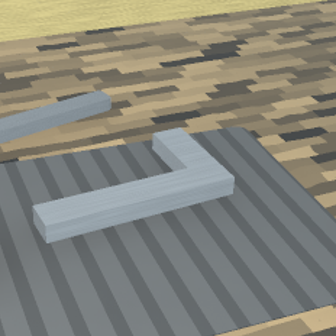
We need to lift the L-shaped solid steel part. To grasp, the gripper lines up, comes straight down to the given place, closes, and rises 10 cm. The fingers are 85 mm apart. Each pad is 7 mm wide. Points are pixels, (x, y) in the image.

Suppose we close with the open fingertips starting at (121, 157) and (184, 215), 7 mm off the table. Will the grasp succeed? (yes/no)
yes
